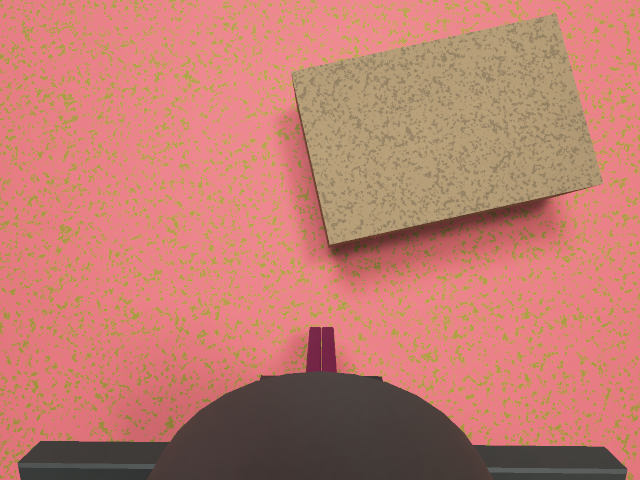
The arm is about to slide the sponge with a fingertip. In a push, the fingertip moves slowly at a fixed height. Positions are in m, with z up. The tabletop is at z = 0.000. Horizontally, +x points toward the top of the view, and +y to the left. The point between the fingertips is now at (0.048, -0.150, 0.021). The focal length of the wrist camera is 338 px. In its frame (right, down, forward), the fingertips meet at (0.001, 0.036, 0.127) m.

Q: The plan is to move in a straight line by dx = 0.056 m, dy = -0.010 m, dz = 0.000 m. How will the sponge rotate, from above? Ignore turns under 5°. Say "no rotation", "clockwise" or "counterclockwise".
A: clockwise

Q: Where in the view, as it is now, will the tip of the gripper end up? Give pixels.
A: (348, 190)
